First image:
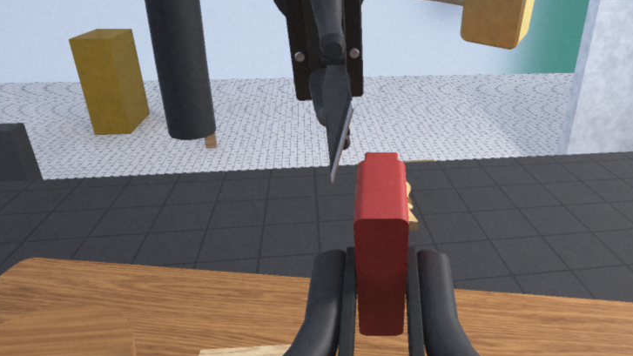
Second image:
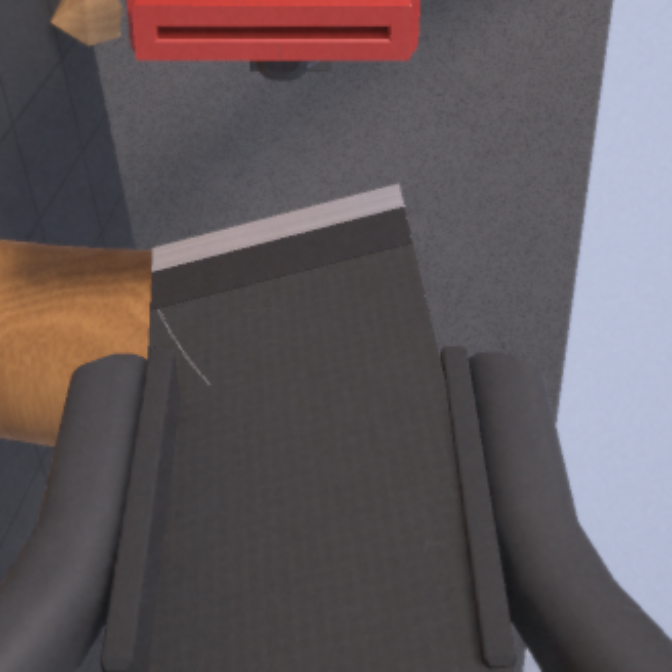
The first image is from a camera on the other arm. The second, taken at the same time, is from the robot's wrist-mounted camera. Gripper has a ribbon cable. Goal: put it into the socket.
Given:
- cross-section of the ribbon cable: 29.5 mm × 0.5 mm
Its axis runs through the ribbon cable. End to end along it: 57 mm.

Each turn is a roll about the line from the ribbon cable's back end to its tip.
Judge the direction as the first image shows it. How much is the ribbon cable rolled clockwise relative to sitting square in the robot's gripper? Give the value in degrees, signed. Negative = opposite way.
+15
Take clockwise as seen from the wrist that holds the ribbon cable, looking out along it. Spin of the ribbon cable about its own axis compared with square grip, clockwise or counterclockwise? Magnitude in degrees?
counterclockwise, 15 deg
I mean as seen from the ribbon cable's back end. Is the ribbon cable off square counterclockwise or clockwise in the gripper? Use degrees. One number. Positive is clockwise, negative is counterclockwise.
-15
